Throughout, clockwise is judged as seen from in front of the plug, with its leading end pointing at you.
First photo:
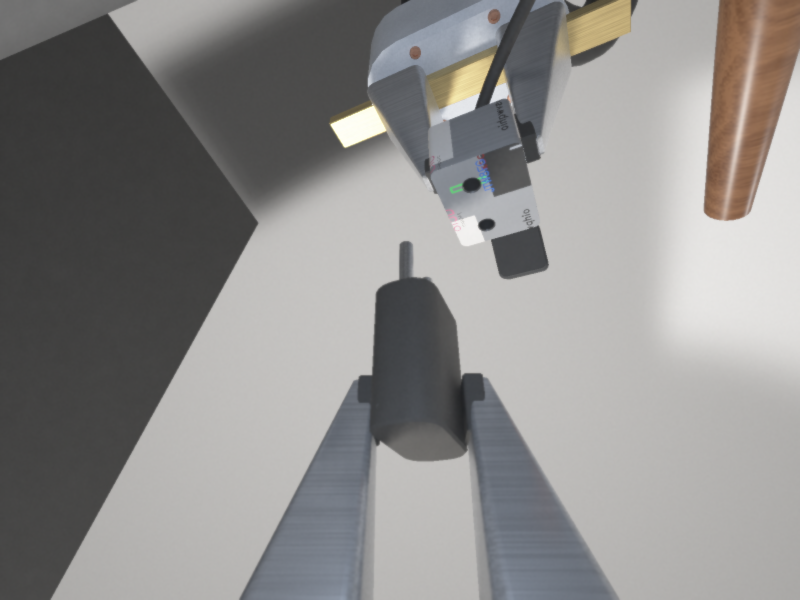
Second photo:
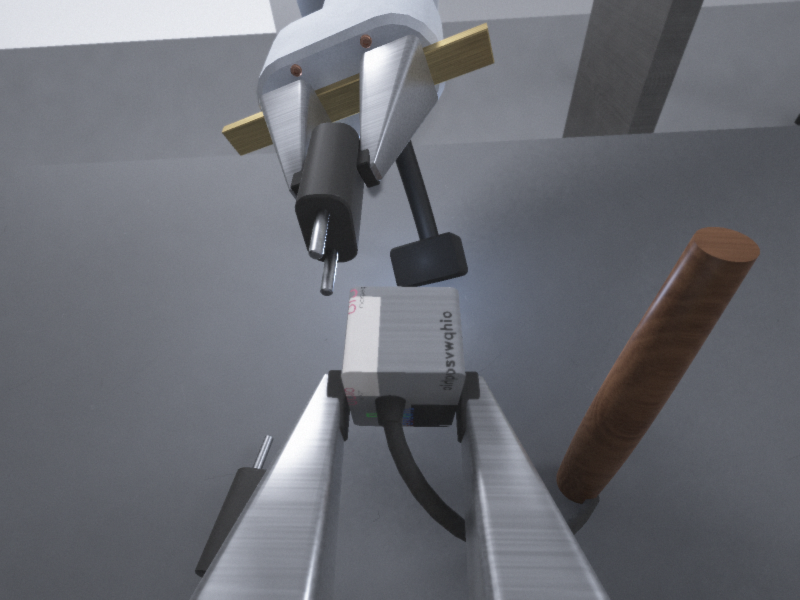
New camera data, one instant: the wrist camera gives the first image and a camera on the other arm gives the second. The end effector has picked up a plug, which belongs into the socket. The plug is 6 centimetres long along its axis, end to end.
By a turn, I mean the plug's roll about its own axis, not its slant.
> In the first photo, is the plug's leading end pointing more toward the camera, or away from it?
Away
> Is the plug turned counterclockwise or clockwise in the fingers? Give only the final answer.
Clockwise
